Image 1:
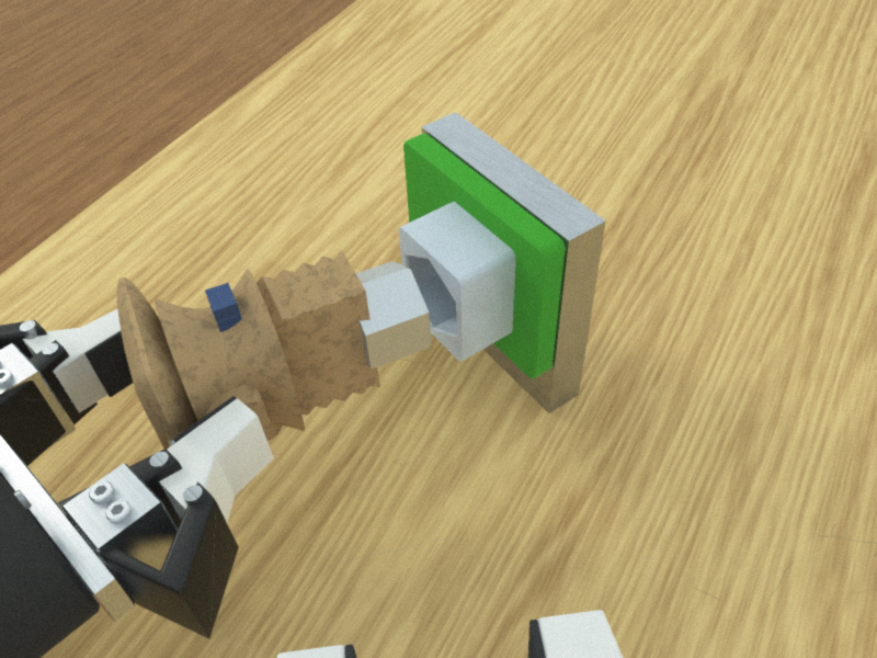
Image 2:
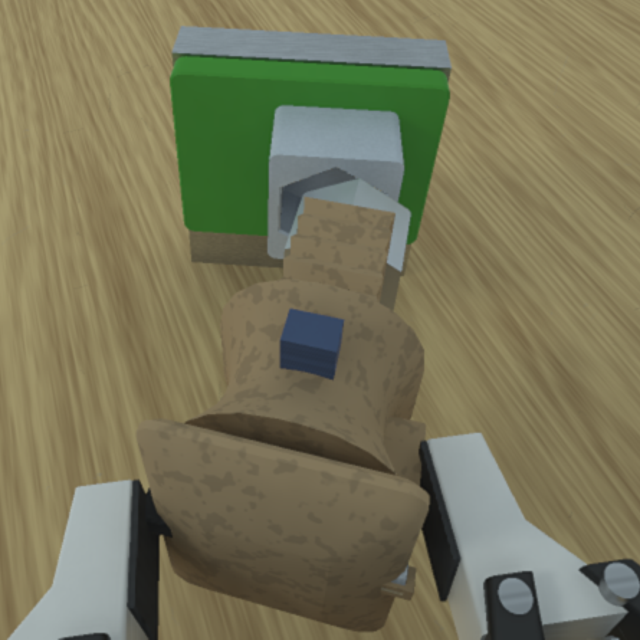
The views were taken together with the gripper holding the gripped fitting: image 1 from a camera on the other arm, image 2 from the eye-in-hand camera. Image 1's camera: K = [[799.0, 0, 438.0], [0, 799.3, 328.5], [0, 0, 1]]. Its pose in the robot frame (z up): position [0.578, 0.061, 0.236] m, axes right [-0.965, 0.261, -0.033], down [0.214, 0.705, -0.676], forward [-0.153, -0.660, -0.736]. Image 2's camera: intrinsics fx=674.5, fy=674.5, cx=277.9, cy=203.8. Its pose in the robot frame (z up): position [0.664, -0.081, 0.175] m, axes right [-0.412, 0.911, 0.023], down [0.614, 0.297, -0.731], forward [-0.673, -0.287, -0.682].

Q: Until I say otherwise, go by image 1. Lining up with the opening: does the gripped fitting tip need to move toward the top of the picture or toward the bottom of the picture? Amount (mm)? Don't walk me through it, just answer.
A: 0.6 mm down

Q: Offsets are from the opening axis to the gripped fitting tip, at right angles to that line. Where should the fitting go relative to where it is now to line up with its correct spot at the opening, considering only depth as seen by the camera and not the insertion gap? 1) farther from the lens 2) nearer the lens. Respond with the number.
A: 1

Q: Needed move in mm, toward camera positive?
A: -9.0 mm

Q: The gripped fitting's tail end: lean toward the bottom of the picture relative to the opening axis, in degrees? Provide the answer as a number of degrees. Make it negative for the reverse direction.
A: -8

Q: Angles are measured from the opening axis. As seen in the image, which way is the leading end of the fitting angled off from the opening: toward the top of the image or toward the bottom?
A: bottom

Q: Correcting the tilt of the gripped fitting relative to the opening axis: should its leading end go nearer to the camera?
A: no

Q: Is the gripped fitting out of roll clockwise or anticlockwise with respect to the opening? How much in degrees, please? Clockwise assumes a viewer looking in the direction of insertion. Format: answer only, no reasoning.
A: 1° anticlockwise
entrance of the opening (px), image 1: (430, 295)
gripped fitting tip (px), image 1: (413, 302)
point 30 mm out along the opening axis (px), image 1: (352, 337)
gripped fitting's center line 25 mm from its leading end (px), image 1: (338, 329)
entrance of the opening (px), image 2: (331, 213)
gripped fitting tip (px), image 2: (354, 221)
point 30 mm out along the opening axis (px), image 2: (330, 302)
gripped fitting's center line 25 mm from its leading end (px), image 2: (335, 298)
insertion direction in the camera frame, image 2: [0.07, -0.68, 0.73]
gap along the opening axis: 10.0 mm
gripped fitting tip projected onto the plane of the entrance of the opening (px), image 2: (354, 194)
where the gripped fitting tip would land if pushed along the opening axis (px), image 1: (439, 289)

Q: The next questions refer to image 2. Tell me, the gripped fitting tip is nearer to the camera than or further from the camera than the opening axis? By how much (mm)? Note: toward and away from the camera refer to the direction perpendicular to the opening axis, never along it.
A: 6.7 mm nearer
